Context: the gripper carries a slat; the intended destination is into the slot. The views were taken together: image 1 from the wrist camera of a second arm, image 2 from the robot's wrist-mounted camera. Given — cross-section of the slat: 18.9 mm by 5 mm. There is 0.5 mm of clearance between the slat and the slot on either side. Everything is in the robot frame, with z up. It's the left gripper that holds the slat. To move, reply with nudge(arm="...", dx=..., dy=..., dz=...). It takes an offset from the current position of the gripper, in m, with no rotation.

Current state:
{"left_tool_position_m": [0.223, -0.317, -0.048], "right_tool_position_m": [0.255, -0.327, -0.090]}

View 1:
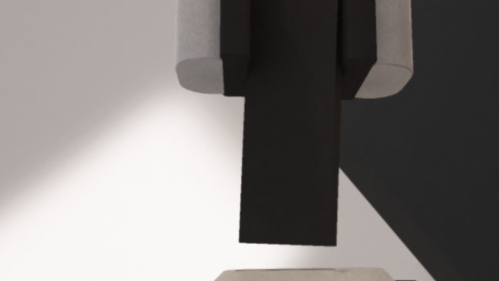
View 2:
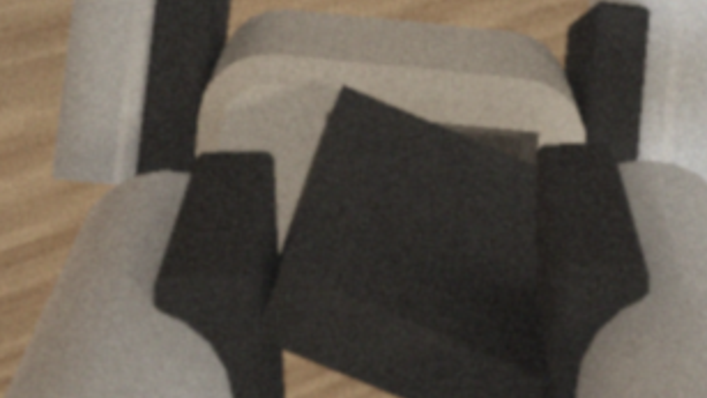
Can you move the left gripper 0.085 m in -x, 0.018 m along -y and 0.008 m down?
nudge(arm="left", dx=-0.085, dy=-0.018, dz=-0.008)
